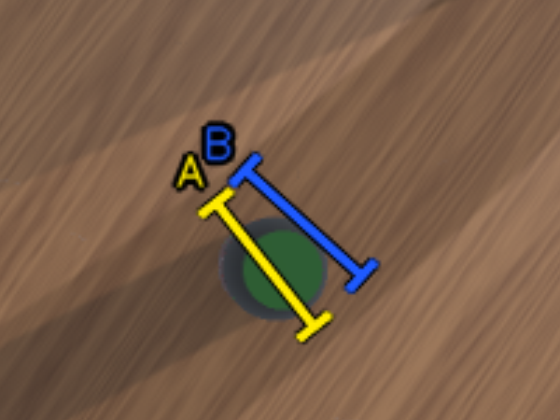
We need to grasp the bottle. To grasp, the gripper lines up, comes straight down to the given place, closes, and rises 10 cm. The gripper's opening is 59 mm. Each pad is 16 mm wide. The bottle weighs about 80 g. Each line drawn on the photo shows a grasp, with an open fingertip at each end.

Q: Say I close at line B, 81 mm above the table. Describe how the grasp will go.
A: It slips out as the fingers close.
